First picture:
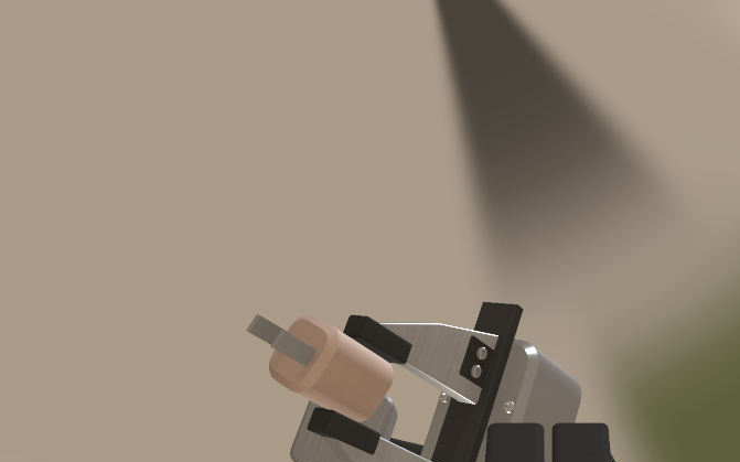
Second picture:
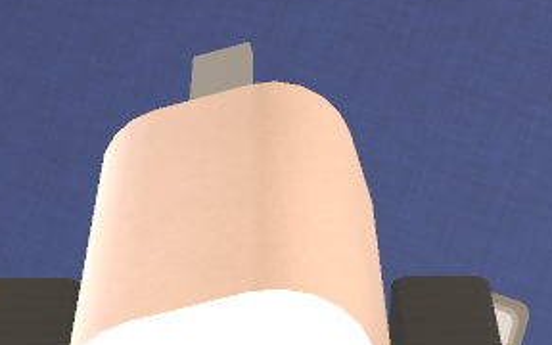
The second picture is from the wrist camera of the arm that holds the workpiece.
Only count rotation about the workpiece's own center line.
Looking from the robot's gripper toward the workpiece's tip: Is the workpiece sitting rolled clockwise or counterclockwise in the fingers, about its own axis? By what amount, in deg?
17 degrees counterclockwise

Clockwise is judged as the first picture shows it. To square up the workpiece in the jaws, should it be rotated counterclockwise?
yes

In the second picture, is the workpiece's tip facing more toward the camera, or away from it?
away
